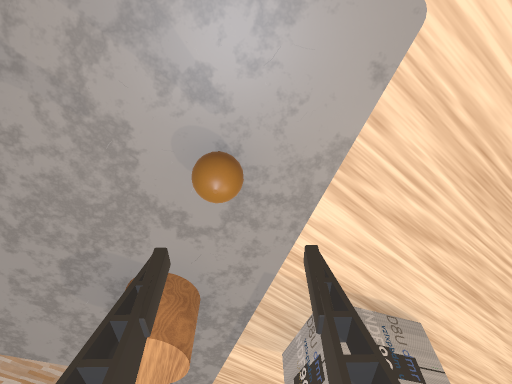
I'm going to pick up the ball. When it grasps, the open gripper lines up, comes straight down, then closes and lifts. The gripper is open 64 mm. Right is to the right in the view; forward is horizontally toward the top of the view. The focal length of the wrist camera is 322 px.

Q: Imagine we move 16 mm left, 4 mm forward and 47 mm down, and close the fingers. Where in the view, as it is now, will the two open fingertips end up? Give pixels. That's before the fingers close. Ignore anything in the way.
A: (158, 194) and (267, 192)

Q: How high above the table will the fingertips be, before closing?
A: 32 mm

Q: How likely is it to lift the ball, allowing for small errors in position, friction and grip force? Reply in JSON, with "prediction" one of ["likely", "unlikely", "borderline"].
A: {"prediction": "unlikely"}

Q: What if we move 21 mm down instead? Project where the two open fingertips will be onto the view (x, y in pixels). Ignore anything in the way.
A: (177, 227) and (298, 225)

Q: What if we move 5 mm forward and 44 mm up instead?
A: (140, 336) and (321, 332)

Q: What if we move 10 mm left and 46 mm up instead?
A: (112, 348) and (292, 345)
